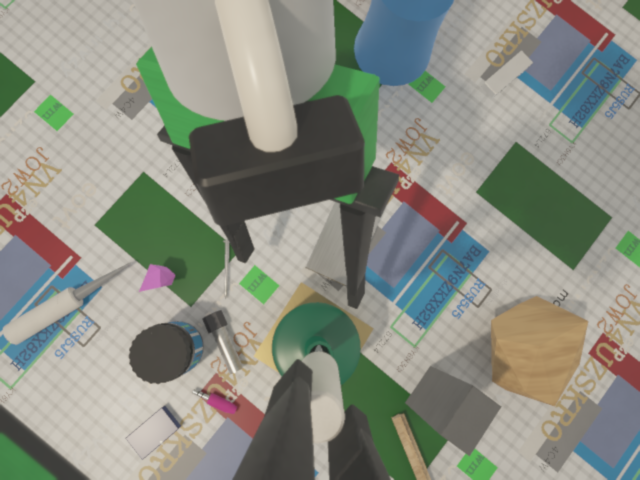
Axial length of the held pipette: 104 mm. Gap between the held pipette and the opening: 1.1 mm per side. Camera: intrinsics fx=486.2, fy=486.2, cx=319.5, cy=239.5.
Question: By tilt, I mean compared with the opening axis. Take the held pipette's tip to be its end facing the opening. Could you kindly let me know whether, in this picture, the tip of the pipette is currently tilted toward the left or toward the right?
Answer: The tip is tilted toward the right.
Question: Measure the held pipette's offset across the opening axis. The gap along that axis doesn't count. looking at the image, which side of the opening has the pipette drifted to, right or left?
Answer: left
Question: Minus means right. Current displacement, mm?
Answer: 0.9 mm
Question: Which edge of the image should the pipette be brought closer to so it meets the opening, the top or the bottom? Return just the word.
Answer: bottom
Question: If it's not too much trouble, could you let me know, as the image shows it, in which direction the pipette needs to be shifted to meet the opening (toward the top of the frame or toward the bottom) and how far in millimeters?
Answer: Toward the bottom of the frame, 5.5 mm
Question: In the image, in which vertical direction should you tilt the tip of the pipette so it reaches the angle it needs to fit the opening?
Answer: Down
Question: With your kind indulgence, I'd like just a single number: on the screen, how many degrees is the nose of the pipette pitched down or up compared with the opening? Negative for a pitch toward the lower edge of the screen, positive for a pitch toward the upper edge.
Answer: +8°
